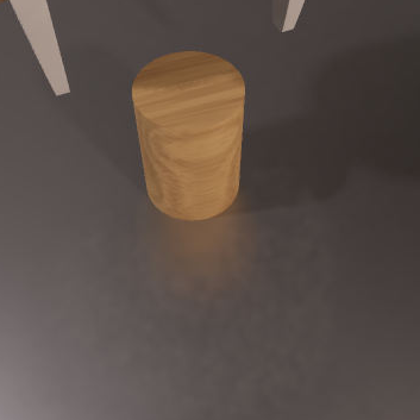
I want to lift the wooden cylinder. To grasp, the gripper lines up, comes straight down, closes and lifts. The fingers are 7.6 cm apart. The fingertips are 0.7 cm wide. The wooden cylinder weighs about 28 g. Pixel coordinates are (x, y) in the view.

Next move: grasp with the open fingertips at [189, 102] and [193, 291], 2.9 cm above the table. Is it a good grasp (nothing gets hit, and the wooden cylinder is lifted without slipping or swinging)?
No
